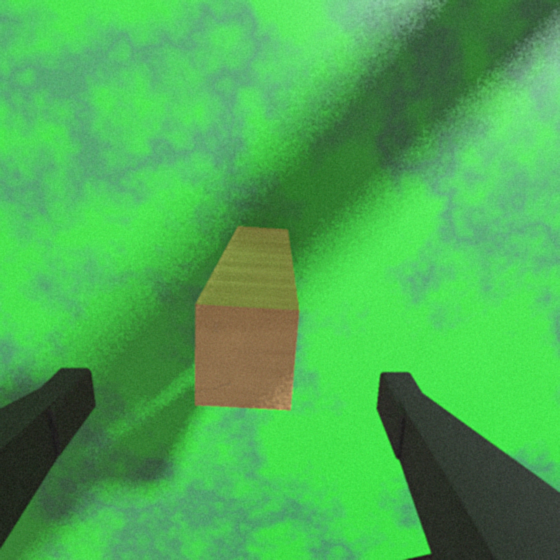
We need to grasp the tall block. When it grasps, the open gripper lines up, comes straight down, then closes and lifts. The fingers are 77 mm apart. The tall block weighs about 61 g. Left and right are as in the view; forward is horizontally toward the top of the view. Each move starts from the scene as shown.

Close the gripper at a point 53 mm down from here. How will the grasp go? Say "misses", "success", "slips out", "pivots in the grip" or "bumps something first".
success

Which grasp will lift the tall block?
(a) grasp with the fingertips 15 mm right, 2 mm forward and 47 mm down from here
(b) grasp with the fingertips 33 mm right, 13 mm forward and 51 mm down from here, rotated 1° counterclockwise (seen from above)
(a)

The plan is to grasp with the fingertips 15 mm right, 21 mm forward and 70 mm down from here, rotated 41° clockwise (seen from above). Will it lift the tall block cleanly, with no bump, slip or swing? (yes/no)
no

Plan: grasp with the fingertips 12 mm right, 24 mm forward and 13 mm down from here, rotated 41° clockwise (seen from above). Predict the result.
It slips out as the fingers close.

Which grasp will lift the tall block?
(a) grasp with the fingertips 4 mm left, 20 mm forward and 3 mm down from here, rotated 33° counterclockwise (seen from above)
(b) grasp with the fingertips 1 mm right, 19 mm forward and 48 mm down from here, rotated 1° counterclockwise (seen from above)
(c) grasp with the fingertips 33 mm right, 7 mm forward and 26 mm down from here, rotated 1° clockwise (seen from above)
(b)

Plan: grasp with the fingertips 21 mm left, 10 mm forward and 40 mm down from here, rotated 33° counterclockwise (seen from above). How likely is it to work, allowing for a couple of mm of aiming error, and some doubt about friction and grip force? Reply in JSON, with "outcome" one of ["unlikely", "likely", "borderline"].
{"outcome": "unlikely"}

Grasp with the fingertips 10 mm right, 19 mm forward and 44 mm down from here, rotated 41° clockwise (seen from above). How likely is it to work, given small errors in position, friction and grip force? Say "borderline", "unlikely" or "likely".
borderline

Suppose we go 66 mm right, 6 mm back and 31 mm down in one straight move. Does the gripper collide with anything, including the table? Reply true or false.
true

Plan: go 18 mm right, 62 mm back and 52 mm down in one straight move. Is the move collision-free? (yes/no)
yes

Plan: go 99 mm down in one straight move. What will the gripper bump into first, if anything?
The tall block
